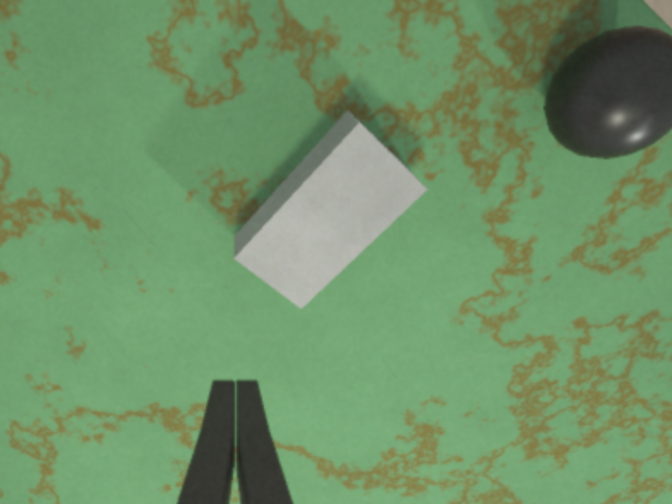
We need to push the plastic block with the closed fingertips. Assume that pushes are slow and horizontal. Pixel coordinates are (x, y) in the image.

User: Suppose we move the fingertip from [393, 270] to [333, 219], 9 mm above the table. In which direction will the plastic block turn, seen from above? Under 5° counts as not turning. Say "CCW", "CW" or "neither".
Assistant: neither
